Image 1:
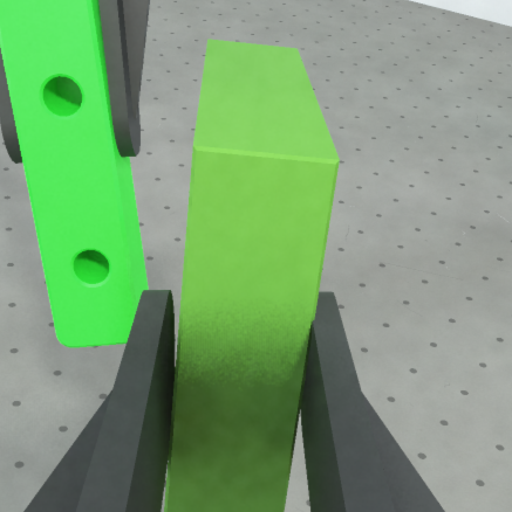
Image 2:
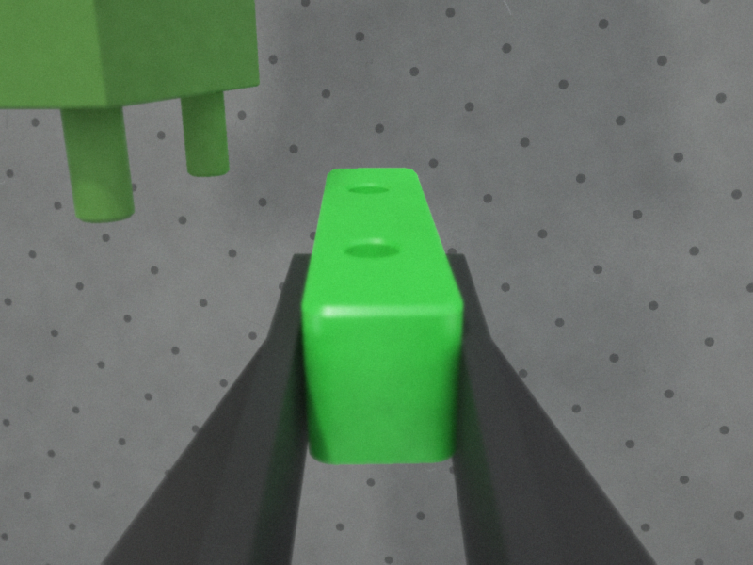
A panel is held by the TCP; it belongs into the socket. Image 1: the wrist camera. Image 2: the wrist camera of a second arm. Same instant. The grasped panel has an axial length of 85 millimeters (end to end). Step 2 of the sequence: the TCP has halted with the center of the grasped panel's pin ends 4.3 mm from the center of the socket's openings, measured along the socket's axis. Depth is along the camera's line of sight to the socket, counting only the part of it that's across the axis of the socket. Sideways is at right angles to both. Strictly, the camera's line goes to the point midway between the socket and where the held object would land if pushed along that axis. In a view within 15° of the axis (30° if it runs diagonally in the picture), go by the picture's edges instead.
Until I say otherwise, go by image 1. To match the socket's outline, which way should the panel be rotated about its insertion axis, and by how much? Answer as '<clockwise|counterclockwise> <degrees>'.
counterclockwise 11
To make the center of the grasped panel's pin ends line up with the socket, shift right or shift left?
Left
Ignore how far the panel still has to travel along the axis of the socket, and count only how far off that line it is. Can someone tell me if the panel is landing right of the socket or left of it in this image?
It's landing right of it.
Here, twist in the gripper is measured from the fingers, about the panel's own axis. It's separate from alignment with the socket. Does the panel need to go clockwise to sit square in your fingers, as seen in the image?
No
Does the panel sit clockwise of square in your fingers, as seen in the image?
Yes
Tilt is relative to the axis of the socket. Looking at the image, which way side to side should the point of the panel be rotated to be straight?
Right
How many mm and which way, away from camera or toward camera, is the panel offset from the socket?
16.0 mm toward the camera.
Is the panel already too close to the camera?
Yes
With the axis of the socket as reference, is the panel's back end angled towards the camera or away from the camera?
Away
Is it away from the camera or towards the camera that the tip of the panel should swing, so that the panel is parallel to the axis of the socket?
Away
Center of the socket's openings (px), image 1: (77, 186)
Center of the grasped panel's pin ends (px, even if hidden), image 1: (236, 172)
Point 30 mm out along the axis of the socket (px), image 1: (48, 229)
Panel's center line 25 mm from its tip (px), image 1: (236, 214)
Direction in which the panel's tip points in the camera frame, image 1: [-0.01, -0.46, 0.89]
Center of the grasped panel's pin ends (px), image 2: (165, 192)
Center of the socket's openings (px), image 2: (369, 213)
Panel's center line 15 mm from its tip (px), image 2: (155, 100)
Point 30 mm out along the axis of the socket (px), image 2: (368, 28)
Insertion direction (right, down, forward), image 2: [0.00, 0.93, 0.35]
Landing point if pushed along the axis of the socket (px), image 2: (167, 217)
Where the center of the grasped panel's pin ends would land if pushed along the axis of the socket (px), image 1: (236, 167)
